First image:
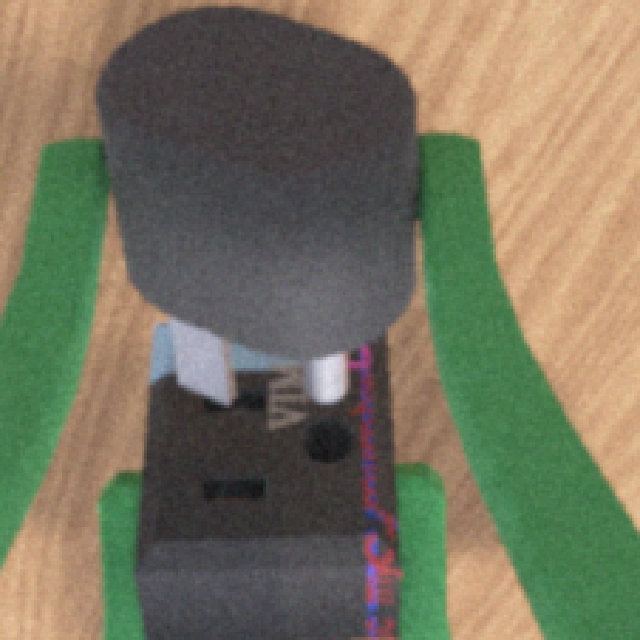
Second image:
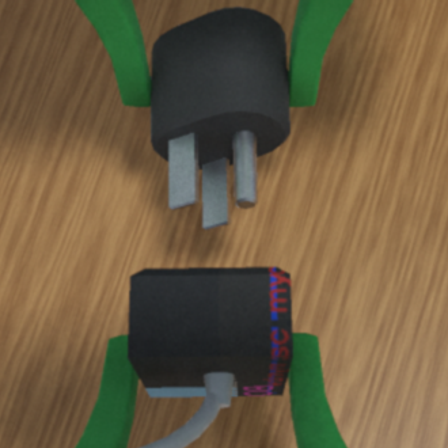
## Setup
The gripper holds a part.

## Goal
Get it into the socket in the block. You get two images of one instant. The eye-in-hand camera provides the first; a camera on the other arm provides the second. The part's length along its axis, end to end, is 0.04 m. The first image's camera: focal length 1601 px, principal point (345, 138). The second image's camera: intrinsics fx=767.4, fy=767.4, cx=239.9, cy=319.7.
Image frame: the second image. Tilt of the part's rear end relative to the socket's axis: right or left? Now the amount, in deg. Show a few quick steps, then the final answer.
Tip at (221, 211)
30 mm back along its center line: (218, 85)
If it were straight, that would be at (221, 85)
The difference has a component of 2.2 px left
At about 4.58 px/mm, that's 2.2 / 4.58 = 0.5 mm
Its rear end leans asin(0.5 / 30) = 1° that way, so its tip points right
Final answer: 1° left

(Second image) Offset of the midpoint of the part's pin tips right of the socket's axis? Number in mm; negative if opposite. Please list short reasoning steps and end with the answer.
Tip at (221, 211), socket at (218, 290)
Gap along the axis ≈ 16.3 mm
Pushed straight in, it lands at (222, 286)
Its miss has a component of 3.7 px right
Scale that way ≈ 4.93 px/mm
Offset = 3.7 / 4.93 = 0.8 mm
Final answer: +0.8

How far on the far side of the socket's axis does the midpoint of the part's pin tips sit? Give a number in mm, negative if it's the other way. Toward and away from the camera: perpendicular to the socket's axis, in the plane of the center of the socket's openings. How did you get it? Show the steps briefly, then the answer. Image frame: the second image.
The second image: tip at (221, 211), socket at (218, 290)
The first image: tip at (279, 367), socket at (277, 441)
Let g be the gap along the axis, d the offset away from the second image's camera, and s the offset to the right in the second image
s ≈ 0.8 mm
In the second image it looks 16.3 mm out along the axis: 0.95 g - 0.33 d = 16.3
In the first image it looks 7.8 mm out along the axis: 0.61 g + 0.79 d - 0.03 s = 7.8
Solving: g = 16.2 mm, d = -2.6 mm
Final answer: -2.6

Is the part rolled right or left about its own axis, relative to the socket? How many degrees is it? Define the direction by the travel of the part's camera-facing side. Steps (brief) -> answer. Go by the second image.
Across its tip, its midline runs from (189, 220) to (256, 202)
Matched to the socket, that would run from (182, 212) to (261, 210)
So it's rolled about 30° left
Final answer: 30° left

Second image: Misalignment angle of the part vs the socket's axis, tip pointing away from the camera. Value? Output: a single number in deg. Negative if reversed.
0
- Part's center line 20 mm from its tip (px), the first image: (267, 239)
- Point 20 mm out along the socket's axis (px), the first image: (270, 327)
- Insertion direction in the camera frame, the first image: [0.01, 0.74, 0.67]
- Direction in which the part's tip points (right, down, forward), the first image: [0.03, 0.74, 0.67]
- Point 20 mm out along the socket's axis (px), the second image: (218, 201)
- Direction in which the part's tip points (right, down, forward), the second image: [0.03, 0.96, -0.28]
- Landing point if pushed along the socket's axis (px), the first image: (284, 459)

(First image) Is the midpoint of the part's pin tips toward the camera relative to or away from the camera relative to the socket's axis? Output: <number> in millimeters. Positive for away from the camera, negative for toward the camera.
-2.7

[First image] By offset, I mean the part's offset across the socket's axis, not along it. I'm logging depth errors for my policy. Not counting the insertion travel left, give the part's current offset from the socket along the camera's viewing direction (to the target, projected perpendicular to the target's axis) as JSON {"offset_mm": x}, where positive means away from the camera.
{"offset_mm": -2.7}

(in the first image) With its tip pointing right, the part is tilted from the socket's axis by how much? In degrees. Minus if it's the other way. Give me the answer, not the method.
+1
